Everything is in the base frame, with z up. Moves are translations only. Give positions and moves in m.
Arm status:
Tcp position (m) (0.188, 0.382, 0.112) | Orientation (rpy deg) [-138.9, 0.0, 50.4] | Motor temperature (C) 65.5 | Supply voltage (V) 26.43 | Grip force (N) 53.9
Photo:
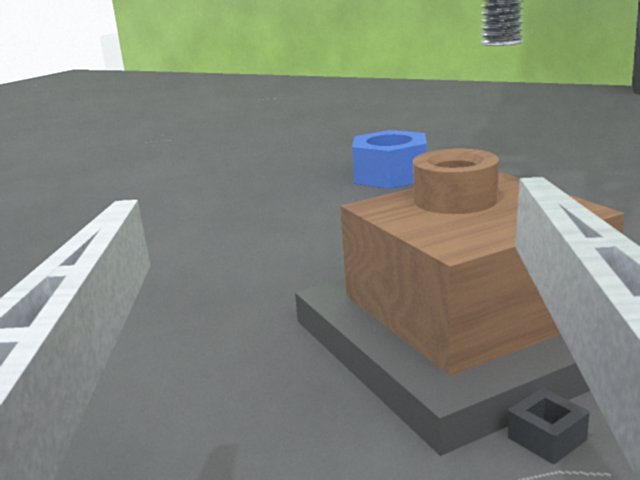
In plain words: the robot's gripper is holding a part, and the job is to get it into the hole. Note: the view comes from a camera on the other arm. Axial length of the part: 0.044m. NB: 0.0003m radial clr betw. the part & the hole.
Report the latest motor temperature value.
65.5 C

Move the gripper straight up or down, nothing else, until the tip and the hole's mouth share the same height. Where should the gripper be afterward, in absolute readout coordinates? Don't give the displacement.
(0.188, 0.382, 0.080)

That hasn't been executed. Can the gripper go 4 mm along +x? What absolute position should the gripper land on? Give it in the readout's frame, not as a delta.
(0.192, 0.382, 0.112)
